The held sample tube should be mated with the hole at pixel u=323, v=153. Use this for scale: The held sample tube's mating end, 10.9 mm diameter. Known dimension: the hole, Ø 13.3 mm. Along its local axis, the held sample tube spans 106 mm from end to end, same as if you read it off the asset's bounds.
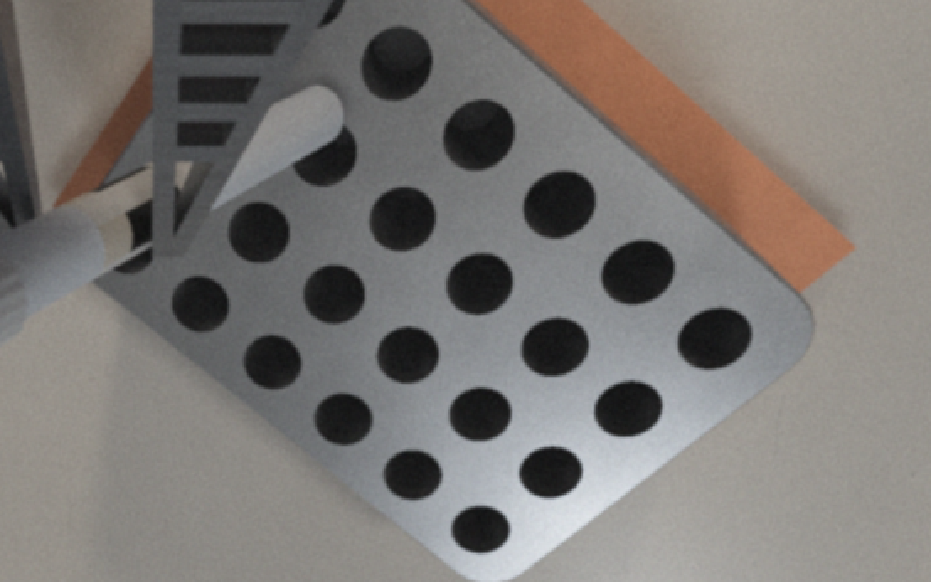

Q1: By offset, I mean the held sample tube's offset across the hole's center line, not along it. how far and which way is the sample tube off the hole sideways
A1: 1 mm left
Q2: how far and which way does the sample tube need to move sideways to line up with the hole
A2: 1 mm right
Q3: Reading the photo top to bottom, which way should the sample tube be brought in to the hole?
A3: Toward the bottom
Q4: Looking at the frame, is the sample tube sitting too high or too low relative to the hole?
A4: Too high
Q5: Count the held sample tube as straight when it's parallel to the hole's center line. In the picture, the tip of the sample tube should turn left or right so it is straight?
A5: left
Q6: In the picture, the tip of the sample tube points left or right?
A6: right
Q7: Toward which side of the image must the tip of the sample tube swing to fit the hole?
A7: Left
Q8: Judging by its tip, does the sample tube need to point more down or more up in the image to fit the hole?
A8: down
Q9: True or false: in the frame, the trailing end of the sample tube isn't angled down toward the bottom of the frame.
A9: False
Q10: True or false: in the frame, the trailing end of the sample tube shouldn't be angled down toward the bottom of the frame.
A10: True
